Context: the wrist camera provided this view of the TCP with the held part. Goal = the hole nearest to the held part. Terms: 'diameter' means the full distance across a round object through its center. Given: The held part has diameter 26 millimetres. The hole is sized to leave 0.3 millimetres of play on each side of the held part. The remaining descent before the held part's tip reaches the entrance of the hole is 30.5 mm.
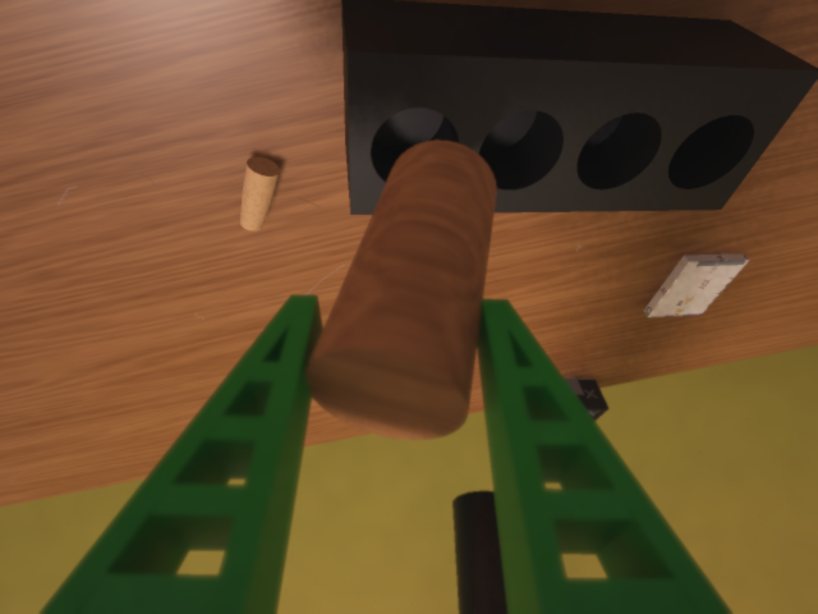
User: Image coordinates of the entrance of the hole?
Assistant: [415, 152]

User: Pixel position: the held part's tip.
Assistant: [441, 191]

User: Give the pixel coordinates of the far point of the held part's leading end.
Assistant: [451, 234]

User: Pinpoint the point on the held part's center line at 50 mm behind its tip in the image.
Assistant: [395, 359]

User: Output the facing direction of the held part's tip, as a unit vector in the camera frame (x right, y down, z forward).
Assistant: [0.20, -0.73, 0.65]

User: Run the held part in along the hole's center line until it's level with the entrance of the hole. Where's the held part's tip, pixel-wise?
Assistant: [422, 129]

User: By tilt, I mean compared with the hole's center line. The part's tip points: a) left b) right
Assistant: b

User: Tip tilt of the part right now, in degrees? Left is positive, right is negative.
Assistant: -18°

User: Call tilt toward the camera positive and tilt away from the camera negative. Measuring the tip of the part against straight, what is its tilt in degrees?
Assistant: -6°

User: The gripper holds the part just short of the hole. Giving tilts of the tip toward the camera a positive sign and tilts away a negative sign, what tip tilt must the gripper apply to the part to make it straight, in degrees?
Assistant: +6°

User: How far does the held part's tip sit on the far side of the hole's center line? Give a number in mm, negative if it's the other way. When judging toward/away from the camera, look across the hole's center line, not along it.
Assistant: -6

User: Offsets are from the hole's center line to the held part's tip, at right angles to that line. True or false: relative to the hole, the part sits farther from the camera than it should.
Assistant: False

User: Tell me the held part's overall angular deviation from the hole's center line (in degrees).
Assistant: 19°
